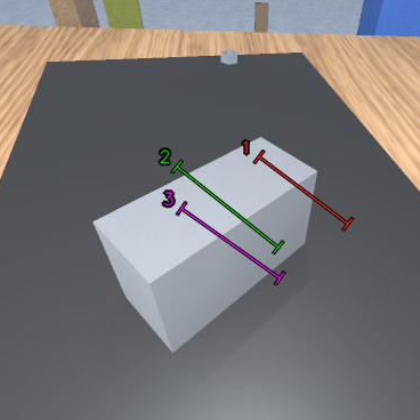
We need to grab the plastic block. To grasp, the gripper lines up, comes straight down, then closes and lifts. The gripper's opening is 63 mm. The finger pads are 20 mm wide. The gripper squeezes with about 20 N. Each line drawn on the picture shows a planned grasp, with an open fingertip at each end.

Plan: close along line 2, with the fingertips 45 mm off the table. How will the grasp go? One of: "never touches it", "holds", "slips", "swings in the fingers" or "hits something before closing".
holds
